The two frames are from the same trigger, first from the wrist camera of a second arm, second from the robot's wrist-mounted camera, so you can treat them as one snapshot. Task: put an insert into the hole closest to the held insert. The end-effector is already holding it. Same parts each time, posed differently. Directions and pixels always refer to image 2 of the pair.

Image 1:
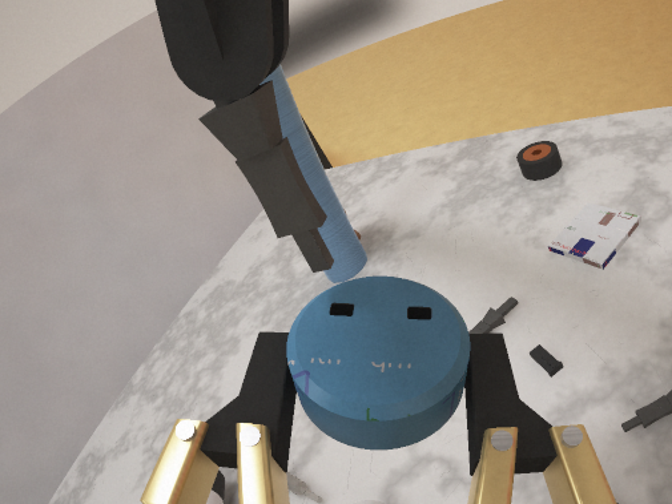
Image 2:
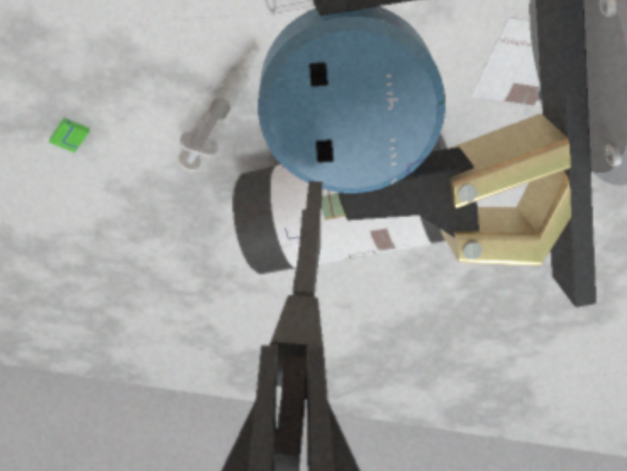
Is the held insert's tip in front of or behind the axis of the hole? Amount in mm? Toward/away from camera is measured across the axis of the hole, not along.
Behind, 3.5 mm
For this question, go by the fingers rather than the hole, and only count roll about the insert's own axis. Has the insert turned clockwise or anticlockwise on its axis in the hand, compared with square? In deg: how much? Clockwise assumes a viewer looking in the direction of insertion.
Anticlockwise, 1 deg
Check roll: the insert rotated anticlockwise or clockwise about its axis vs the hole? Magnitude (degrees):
Clockwise, 5 deg
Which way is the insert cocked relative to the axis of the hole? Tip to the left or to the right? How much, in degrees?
Right, 7 deg
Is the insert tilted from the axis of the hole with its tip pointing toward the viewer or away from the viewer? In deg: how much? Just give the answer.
Toward, 22 deg
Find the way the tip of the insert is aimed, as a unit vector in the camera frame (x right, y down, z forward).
[0.11, -0.61, 0.78]

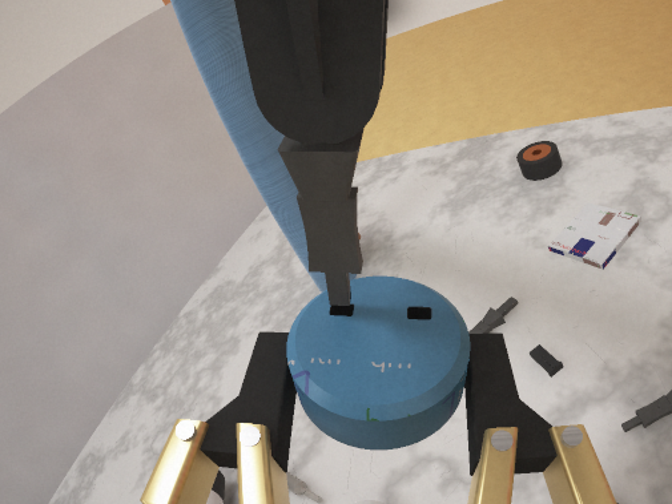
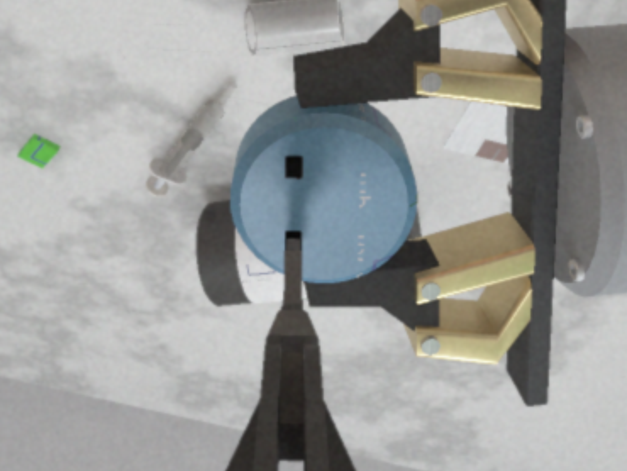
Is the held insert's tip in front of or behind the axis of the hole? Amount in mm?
0.0 mm
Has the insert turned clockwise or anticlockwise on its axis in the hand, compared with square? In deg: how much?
0 deg
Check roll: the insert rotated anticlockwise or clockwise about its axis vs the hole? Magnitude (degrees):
0 deg
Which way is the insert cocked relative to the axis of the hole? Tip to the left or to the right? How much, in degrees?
0 deg
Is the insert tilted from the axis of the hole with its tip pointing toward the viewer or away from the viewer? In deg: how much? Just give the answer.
0 deg
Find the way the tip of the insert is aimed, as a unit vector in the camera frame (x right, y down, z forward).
[0.02, -0.28, 0.96]
